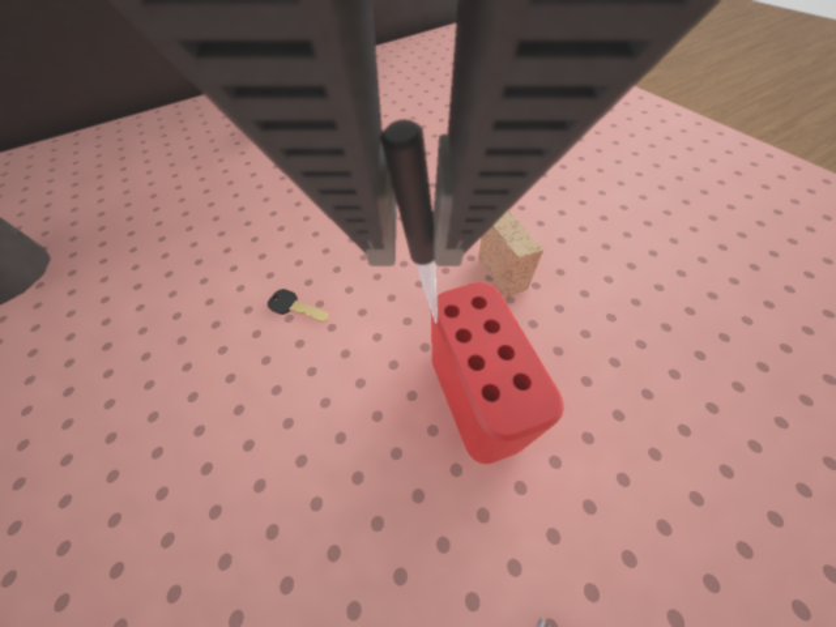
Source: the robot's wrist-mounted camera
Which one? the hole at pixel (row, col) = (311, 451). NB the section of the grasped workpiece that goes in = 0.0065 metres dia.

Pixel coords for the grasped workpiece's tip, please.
[436, 322]
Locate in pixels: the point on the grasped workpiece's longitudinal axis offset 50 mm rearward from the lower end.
[424, 258]
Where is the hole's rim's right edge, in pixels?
[460, 311]
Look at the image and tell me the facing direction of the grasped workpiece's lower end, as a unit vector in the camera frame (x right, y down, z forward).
[0.13, 0.41, 0.90]
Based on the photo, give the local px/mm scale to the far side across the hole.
1.8
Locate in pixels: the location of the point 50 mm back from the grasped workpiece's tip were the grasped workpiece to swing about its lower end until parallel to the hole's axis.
[436, 240]
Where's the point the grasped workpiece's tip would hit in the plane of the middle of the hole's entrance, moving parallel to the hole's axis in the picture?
[436, 324]
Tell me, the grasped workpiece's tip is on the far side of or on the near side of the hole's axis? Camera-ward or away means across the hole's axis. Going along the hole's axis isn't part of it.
near side
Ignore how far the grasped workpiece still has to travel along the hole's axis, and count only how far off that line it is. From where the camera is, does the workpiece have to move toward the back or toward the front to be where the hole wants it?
back
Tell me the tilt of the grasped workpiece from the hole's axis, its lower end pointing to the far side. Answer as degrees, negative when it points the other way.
8
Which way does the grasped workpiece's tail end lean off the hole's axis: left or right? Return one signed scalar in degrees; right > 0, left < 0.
-4
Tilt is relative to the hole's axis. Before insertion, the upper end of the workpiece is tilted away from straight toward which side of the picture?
Left
